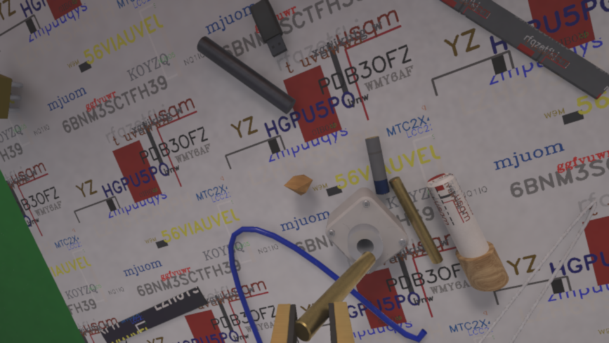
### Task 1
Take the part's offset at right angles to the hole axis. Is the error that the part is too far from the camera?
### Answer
Yes
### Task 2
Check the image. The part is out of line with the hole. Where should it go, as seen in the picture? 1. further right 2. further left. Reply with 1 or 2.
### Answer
2
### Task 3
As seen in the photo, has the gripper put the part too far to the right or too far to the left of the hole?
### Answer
It has put it too far to the right.
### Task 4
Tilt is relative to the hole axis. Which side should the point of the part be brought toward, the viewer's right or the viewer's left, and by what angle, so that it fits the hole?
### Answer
The viewer's left, 24.9°
